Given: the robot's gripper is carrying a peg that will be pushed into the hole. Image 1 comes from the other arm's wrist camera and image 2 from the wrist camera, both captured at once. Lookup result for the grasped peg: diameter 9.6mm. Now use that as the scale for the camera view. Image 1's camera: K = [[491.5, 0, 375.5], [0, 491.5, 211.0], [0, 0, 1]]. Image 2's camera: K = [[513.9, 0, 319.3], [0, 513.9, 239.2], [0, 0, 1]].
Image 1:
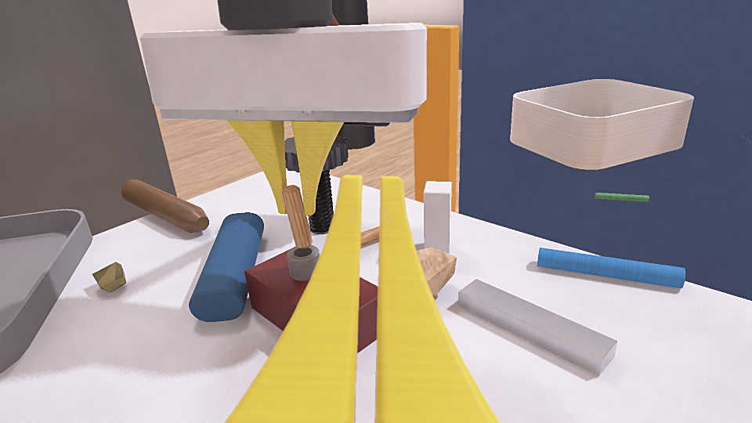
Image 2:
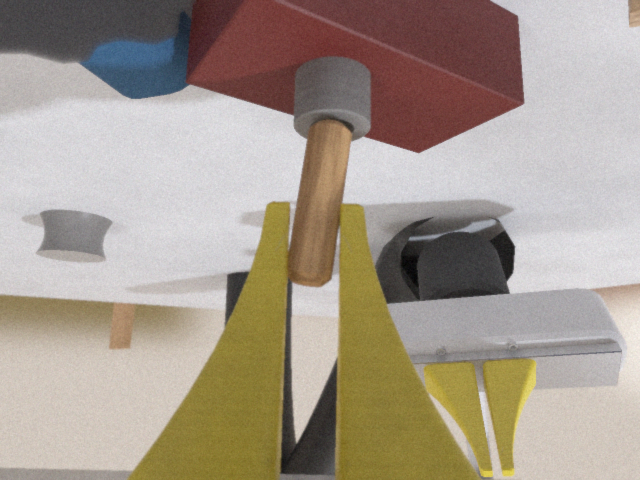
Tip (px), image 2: [331, 126]
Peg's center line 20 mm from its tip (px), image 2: [318, 213]
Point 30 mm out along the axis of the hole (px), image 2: [329, 258]

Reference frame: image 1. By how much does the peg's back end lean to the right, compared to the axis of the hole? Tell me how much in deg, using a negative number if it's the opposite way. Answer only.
-6
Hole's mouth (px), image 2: [331, 128]
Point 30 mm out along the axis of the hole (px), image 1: [296, 202]
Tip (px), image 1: [304, 246]

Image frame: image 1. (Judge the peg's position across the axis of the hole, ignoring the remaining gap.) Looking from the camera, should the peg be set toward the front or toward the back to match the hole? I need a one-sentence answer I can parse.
It should be set toward the front.

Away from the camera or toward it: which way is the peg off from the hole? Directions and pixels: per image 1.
away
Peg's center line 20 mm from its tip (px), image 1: [296, 213]
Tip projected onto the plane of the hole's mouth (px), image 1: [305, 248]

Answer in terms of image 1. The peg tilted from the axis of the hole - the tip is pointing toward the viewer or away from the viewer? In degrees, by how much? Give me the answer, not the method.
4 degrees toward

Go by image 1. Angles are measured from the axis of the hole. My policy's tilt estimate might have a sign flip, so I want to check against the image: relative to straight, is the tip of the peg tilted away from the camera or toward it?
The tip is tilted toward the camera.
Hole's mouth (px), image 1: [302, 252]
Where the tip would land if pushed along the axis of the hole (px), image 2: [331, 120]
